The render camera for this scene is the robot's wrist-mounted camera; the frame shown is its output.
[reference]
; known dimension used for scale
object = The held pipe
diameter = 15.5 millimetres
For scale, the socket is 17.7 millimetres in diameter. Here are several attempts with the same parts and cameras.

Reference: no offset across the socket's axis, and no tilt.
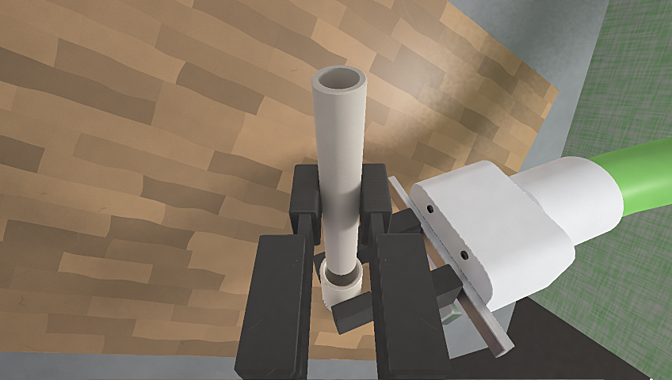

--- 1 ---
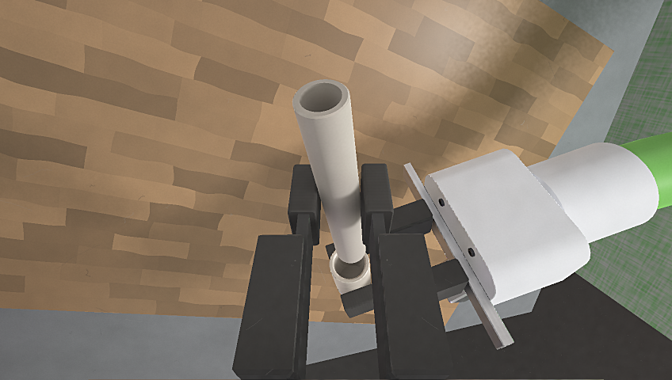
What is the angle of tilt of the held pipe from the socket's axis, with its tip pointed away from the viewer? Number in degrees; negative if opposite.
0
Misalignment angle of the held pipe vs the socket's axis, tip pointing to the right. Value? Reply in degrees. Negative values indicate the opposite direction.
0
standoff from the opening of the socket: 17 mm

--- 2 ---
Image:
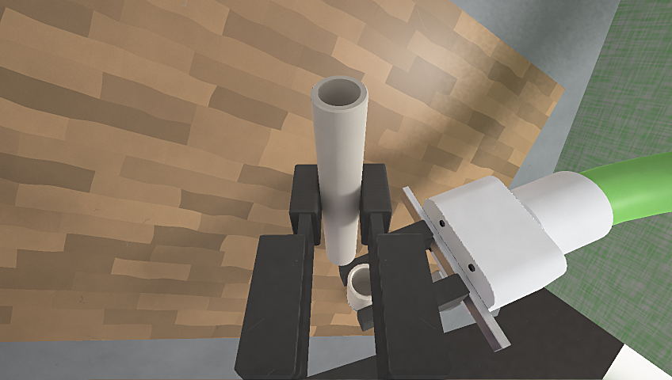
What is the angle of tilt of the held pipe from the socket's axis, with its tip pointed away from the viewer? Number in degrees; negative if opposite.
0
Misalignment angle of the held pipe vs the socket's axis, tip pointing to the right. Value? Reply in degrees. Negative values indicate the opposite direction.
0
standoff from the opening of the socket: 40 mm
